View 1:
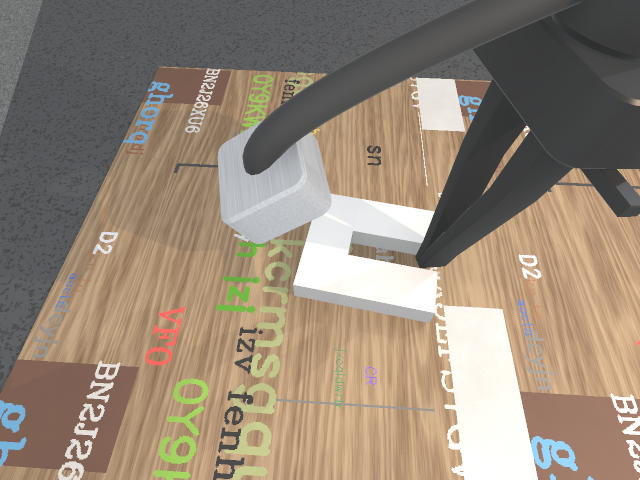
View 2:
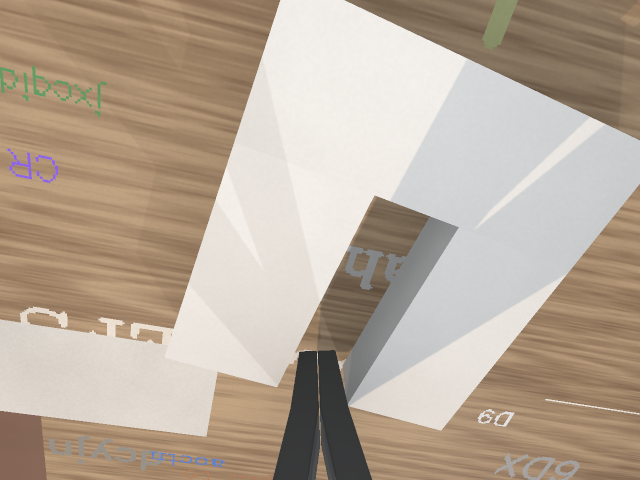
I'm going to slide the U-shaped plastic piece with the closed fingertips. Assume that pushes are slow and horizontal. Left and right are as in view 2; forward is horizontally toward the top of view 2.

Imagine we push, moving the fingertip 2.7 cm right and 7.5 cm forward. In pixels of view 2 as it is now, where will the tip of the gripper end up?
(465, 68)

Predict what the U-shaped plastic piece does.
It slides along with almost no turn.

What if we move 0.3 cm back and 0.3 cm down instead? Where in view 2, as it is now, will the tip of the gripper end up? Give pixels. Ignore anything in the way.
(317, 373)
